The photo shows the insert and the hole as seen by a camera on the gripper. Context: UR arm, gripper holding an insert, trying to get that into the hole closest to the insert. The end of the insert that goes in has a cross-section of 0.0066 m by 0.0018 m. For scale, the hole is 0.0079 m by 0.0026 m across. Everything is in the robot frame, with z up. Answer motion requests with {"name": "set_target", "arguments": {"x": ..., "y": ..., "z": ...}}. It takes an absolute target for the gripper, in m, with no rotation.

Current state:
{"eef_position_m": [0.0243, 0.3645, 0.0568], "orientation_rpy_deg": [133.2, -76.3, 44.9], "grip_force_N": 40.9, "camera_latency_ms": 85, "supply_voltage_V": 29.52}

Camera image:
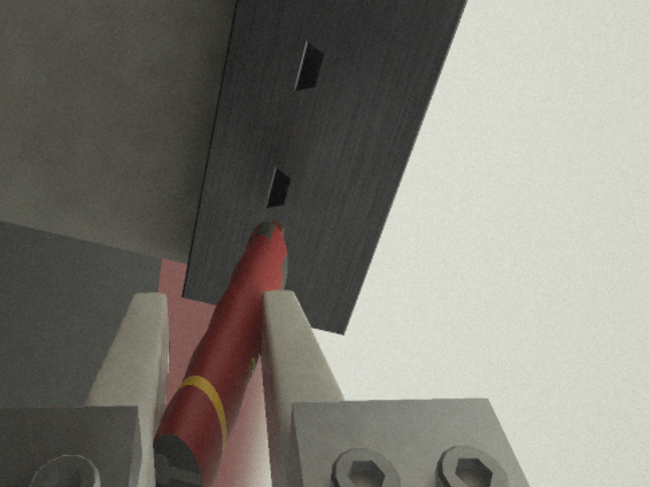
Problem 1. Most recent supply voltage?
29.52 V
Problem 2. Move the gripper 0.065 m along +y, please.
{"name": "set_target", "arguments": {"x": 0.0243, "y": 0.4295, "z": 0.0568}}
